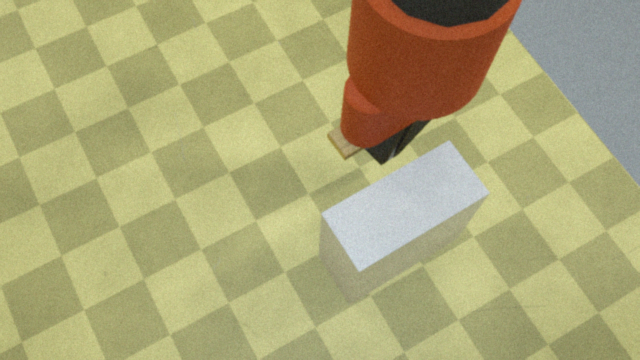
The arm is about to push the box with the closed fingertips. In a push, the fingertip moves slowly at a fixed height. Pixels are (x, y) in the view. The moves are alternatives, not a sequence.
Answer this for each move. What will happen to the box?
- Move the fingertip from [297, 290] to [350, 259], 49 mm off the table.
It slides along with almost no turn.
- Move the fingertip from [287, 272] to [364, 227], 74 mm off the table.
It slides along with almost no turn.
